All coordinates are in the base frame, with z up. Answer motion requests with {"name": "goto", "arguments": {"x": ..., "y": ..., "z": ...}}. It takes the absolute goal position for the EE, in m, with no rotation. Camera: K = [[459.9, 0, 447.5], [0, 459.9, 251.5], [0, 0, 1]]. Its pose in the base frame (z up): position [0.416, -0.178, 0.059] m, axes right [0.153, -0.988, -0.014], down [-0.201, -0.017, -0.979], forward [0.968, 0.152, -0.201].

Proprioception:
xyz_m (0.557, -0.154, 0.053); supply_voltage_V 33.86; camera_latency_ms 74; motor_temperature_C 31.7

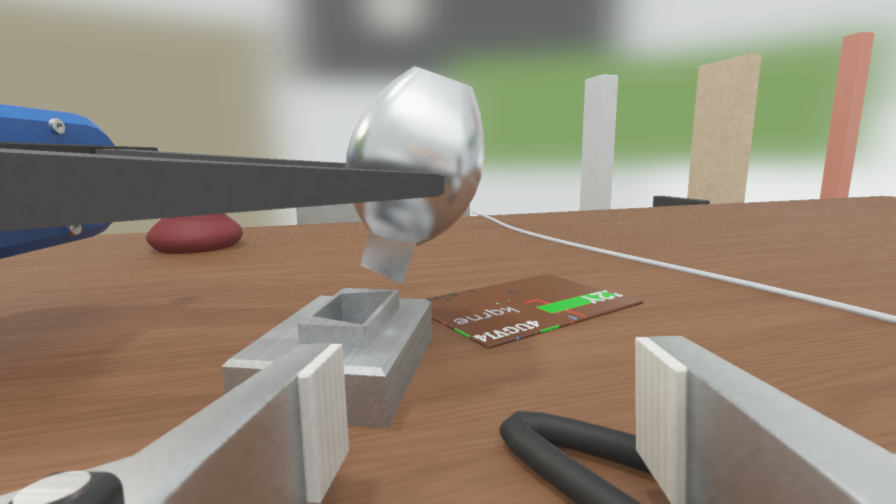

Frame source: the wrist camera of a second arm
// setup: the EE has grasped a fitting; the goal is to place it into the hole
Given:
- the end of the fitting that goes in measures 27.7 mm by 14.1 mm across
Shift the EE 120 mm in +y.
{"name": "goto", "arguments": {"x": 0.557, "y": -0.034, "z": 0.053}}
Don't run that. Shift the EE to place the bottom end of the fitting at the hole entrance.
{"name": "goto", "arguments": {"x": 0.532, "y": -0.152, "z": 0.046}}
